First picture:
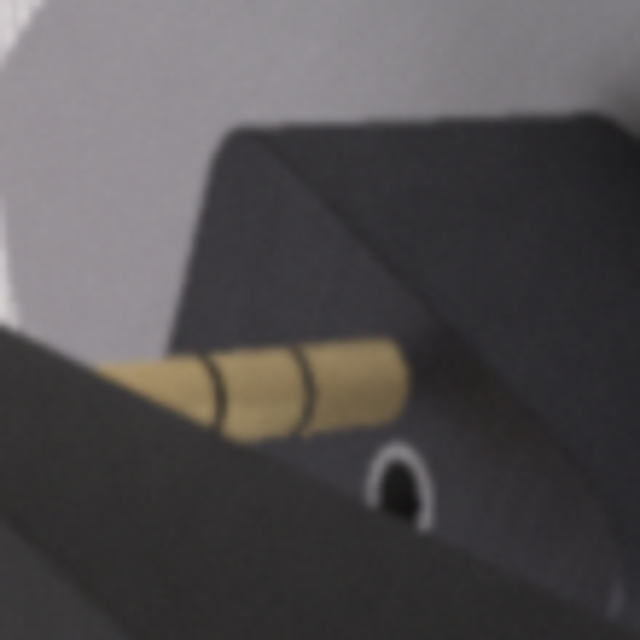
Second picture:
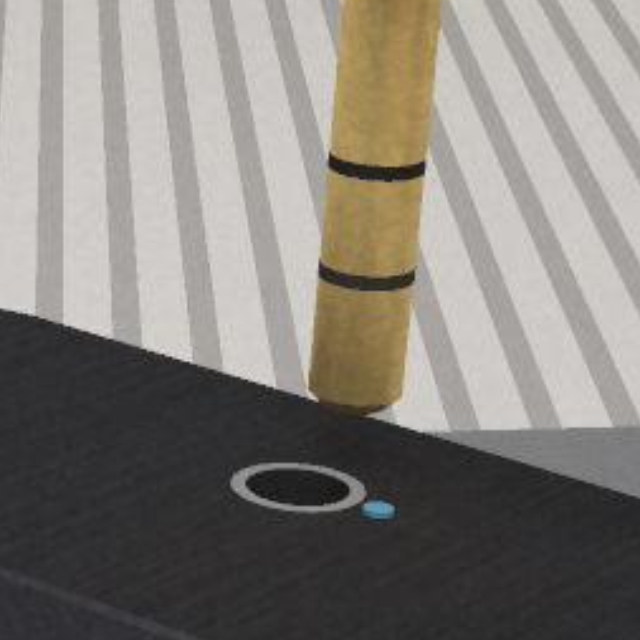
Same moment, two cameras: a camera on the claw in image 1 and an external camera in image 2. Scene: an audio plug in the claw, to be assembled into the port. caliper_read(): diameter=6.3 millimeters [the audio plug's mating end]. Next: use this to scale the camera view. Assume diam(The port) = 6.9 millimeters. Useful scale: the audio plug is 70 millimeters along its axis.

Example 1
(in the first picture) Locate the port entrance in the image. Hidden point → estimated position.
(399, 500)

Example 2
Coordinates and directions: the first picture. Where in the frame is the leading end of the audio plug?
(391, 379)

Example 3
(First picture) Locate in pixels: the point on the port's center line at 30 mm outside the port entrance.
(55, 545)

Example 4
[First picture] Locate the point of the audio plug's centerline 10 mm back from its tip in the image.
(282, 391)

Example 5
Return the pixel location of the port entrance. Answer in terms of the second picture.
(297, 487)

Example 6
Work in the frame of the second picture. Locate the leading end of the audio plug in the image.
(353, 403)

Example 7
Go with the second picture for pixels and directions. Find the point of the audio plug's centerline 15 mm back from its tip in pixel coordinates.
(374, 189)

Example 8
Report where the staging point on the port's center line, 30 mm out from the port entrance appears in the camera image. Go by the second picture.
(338, 38)

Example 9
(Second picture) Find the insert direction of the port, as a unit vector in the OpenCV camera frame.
[-0.03, 0.92, 0.38]

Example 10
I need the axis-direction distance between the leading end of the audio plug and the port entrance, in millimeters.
2.7

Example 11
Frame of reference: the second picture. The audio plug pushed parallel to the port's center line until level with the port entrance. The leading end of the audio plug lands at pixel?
(350, 440)

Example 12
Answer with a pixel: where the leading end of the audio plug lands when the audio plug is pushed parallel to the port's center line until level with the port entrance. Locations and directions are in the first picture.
(419, 375)

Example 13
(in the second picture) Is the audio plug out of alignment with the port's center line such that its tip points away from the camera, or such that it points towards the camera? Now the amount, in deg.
0 deg

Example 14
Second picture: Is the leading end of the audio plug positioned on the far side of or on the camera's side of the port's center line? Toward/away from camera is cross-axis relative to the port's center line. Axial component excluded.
Far side

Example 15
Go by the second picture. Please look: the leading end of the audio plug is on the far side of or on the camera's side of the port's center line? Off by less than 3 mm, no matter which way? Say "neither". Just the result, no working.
Far side

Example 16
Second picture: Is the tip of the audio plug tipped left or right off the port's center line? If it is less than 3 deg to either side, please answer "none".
none

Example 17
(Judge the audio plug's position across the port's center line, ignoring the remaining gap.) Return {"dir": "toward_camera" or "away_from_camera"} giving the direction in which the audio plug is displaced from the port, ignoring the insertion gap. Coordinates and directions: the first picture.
{"dir": "toward_camera"}
